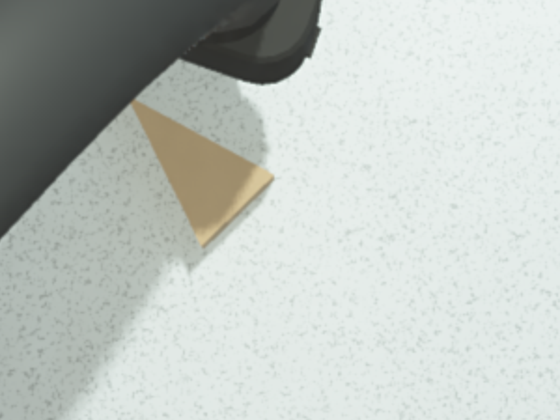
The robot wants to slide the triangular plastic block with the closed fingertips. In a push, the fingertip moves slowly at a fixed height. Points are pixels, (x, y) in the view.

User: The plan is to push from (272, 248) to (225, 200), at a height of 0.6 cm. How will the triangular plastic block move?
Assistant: It slides along with almost no turn.
